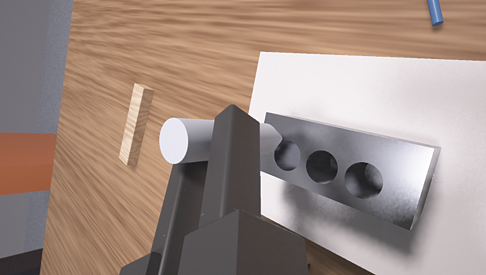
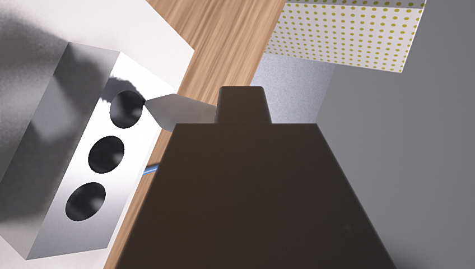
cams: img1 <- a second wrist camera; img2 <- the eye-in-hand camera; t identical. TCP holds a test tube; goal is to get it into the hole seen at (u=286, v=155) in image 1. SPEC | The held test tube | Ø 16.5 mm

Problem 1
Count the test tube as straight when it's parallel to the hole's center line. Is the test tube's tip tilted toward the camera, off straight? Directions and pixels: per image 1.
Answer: No.

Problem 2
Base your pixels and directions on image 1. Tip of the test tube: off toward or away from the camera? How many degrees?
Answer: Away, 2°

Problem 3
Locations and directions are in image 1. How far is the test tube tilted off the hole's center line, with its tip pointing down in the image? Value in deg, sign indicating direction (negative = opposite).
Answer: -1

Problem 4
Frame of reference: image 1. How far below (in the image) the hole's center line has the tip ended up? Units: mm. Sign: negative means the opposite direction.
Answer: -10

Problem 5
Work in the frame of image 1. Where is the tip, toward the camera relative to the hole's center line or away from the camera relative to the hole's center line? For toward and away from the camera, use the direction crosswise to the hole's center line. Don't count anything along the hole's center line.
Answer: away

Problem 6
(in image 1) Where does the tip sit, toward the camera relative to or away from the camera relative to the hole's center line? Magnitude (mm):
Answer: away, 4 mm
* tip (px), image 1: [279, 138]
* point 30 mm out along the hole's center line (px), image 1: [254, 158]
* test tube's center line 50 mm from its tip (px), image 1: [217, 139]
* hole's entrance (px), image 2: [127, 109]
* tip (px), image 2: [148, 103]
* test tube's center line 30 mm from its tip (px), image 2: [197, 121]
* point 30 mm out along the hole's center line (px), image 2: [178, 127]
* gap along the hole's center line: 1 mm
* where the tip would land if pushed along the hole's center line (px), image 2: [146, 103]
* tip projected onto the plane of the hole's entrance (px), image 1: [280, 138]

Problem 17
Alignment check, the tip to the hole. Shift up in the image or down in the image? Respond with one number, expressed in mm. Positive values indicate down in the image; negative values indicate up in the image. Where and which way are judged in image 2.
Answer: 6

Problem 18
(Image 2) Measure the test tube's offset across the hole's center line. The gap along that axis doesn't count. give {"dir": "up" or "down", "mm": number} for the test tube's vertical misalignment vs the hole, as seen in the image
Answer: {"dir": "up", "mm": 6}
